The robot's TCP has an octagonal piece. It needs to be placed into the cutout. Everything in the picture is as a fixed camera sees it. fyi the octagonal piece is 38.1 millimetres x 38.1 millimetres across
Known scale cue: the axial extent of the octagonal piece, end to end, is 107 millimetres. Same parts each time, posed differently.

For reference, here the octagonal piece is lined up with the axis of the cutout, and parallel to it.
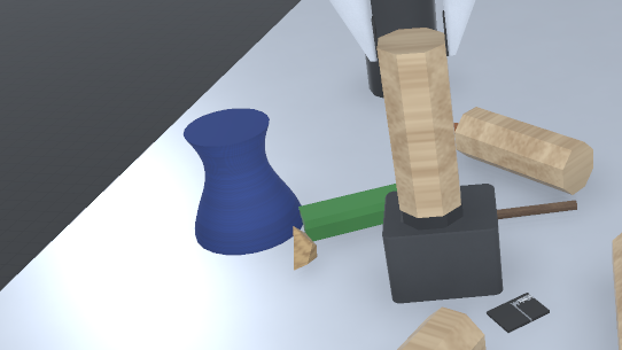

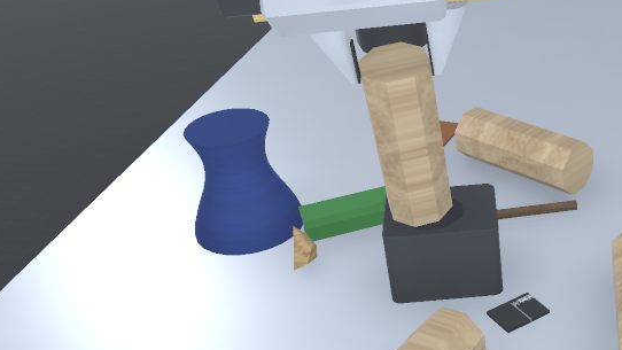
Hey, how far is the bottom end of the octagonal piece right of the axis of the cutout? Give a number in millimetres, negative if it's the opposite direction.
-6.5
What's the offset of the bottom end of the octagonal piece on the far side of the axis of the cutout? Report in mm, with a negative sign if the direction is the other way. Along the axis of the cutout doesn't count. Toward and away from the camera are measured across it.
3.6
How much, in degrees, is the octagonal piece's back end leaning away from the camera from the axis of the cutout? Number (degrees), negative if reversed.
-10

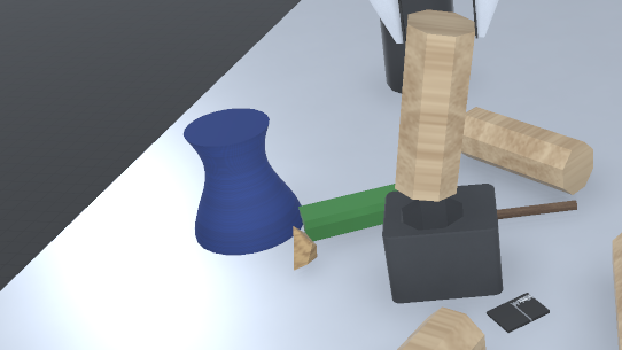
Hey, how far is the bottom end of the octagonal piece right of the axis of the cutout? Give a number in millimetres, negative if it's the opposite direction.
-1.7
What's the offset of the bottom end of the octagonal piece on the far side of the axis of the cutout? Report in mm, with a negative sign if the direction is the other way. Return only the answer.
4.3

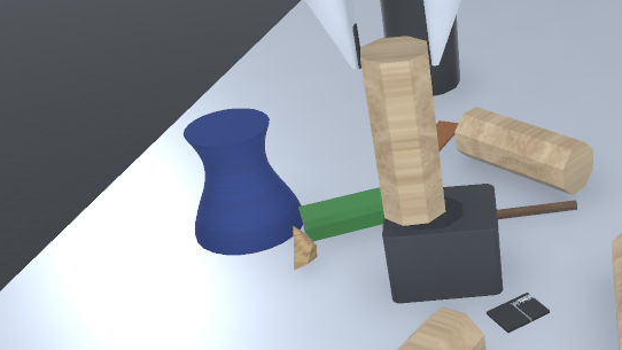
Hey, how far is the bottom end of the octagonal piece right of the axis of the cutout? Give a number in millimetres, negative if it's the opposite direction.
-10.4
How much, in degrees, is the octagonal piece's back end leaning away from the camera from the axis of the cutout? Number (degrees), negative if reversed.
0

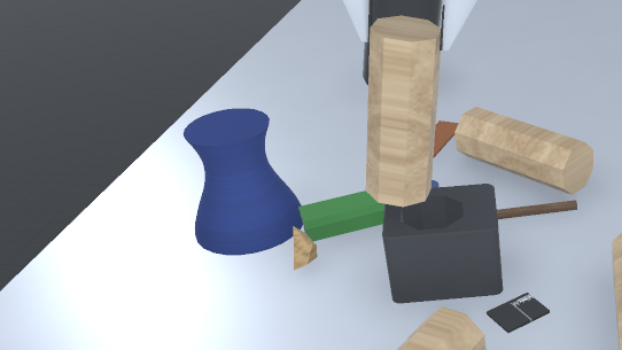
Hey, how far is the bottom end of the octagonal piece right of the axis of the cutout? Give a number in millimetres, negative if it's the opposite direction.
-18.9
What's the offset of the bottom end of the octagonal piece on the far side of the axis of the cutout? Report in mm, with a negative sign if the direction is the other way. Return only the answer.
7.6
